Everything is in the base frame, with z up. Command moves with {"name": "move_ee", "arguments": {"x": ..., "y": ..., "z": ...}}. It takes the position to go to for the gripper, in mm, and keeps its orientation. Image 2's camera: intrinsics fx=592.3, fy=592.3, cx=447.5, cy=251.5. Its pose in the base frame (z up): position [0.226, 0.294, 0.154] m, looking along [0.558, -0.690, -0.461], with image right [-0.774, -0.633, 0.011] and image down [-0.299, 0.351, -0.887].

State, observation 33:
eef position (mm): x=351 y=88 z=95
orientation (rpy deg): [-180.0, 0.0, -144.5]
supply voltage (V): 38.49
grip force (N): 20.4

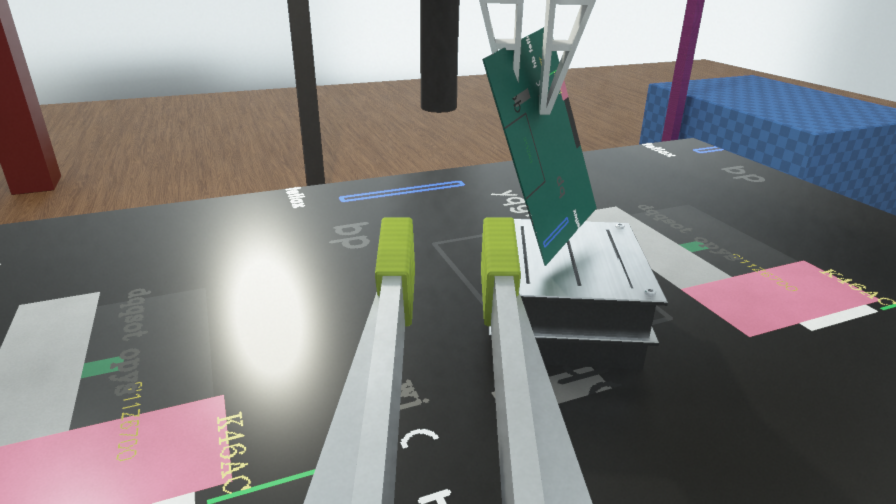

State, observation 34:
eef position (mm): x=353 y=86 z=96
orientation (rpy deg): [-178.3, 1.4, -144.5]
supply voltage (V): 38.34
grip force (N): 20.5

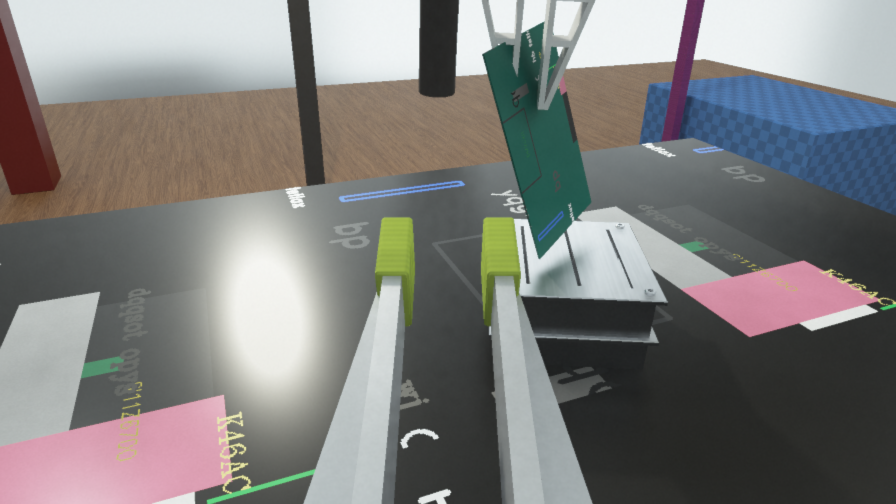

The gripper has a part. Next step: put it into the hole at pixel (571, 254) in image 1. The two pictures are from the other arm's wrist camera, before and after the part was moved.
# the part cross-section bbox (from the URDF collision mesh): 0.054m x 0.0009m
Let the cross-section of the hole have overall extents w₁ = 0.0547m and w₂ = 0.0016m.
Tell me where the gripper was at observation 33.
x=351 y=88 z=95
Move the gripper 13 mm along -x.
{"name": "move_ee", "arguments": {"x": 340, "y": 86, "z": 96}}
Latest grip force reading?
20.5 N
